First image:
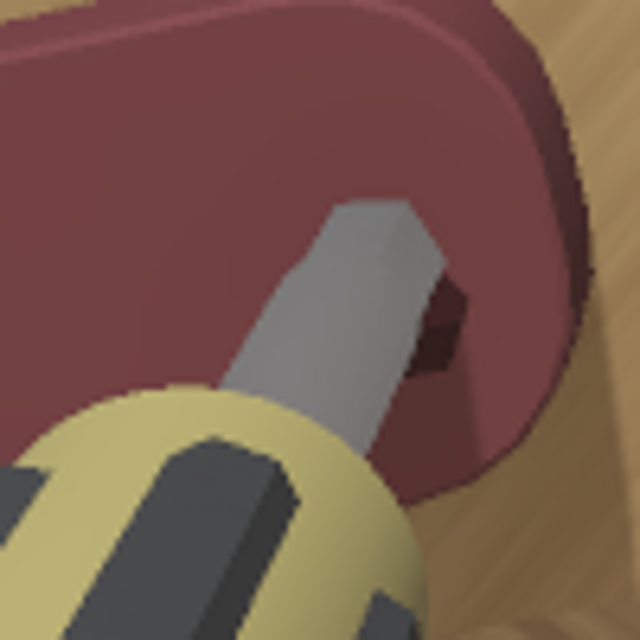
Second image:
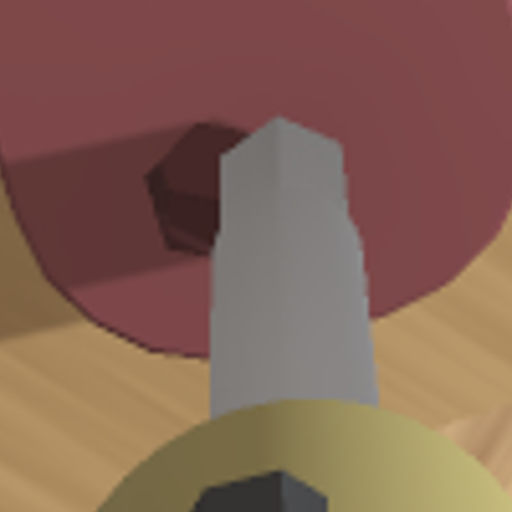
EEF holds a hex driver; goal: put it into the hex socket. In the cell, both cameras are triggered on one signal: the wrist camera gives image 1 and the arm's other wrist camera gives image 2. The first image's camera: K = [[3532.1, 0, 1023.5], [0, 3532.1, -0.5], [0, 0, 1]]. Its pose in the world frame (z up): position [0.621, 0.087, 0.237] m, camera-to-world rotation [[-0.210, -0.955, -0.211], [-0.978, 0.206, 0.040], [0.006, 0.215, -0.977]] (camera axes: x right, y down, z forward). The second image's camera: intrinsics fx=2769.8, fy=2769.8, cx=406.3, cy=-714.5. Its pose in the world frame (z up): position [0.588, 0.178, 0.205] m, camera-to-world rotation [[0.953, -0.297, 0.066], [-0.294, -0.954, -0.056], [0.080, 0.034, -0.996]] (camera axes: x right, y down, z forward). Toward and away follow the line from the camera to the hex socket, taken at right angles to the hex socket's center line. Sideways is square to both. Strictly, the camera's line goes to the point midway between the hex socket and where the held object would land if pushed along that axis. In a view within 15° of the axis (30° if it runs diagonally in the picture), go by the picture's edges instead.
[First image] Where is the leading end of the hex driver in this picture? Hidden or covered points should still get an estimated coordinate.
(376, 258)
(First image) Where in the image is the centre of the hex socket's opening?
(396, 315)
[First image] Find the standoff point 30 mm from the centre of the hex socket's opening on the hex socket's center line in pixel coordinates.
(277, 528)
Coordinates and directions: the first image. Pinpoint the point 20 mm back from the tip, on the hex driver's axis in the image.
(306, 395)
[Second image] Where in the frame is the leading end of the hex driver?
(283, 181)
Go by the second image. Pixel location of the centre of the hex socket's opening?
(218, 192)
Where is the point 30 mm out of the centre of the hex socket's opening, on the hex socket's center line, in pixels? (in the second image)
(227, 462)
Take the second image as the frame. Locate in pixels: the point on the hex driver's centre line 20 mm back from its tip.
(291, 353)
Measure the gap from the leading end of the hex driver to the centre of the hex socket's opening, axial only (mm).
1.2 mm
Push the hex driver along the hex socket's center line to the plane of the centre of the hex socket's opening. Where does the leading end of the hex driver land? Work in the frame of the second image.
(282, 173)
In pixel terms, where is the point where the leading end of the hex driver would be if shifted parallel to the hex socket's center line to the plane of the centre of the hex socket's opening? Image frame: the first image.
(381, 252)
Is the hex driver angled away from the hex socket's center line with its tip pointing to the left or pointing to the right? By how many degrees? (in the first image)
Left, 1.3°
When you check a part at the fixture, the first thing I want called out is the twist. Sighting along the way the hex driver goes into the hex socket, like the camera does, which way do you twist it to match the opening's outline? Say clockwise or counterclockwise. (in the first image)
counterclockwise
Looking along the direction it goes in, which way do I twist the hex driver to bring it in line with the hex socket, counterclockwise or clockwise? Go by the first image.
Twist it 11.7° counterclockwise.
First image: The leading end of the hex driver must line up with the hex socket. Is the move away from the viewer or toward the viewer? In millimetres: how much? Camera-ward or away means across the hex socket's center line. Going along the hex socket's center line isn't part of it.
Away, 2.5 mm
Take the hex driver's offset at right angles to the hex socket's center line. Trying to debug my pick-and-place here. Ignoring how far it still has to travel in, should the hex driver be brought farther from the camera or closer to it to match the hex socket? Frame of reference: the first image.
Farther
